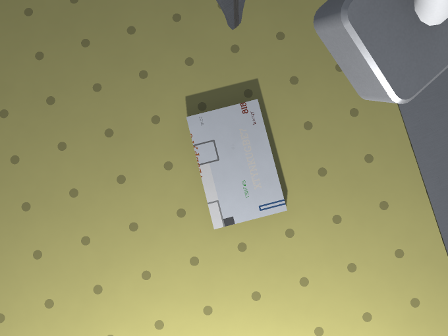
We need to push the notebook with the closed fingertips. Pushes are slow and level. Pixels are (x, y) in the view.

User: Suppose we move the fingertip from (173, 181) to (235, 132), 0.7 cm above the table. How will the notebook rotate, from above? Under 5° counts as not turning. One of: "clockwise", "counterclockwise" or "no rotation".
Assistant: clockwise
